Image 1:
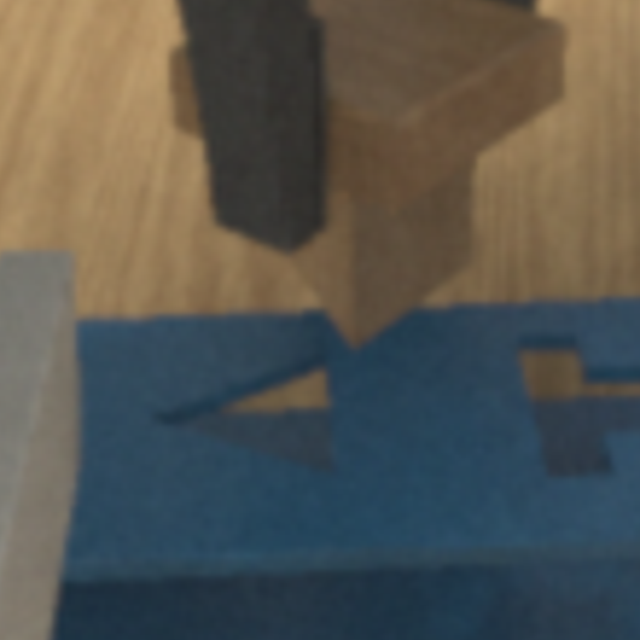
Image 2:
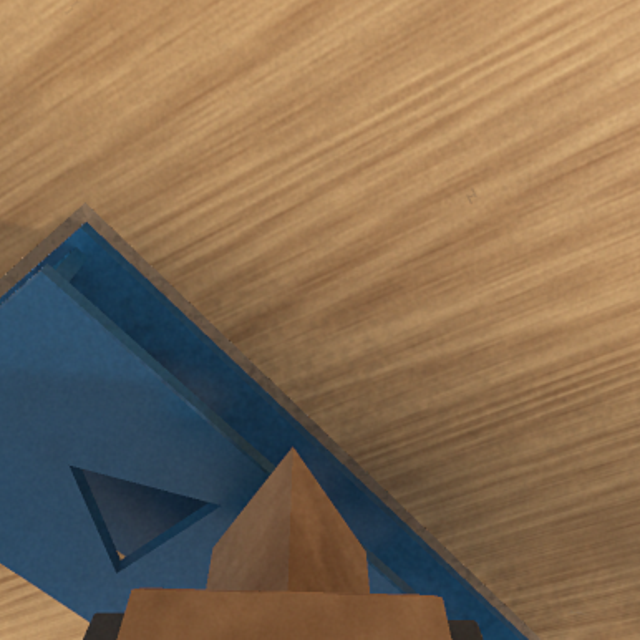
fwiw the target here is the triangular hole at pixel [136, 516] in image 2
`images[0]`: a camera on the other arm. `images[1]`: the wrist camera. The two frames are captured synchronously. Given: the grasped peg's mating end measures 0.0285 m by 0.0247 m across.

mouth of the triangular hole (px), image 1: (269, 413)
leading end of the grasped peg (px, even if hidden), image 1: (370, 294)
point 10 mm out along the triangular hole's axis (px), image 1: (266, 352)
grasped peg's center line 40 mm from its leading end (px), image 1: (368, 43)
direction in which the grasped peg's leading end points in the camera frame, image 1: [0.03, 0.82, 0.58]
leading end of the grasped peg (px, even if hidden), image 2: (290, 512)
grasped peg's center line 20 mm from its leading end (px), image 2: (286, 620)
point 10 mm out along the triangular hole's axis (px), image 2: (120, 564)
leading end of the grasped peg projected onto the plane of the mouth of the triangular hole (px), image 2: (291, 500)
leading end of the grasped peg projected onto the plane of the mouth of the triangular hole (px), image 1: (370, 309)
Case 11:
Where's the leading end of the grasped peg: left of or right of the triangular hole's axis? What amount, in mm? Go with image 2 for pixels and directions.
right, 28.1 mm
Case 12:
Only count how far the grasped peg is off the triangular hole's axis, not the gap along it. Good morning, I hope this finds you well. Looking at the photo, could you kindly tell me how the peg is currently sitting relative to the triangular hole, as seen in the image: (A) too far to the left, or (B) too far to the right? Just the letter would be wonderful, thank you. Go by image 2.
B
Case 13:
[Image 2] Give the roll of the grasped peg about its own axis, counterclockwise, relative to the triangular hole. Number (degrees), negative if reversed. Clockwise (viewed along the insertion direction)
-42
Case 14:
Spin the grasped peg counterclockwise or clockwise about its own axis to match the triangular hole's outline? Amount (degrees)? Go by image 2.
counterclockwise, 42 degrees
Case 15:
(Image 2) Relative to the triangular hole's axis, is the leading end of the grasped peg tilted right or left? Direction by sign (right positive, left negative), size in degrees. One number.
0
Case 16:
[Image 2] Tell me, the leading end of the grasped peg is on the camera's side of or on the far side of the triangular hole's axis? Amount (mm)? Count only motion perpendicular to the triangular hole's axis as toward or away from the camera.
camera's side, 9.7 mm
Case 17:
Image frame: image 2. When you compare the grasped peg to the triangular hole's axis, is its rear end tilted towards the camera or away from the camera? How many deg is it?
0 degrees
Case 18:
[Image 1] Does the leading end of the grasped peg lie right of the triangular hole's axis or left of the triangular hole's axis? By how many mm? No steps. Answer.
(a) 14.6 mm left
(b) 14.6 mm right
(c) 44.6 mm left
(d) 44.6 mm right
b
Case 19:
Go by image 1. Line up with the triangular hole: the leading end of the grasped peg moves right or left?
left
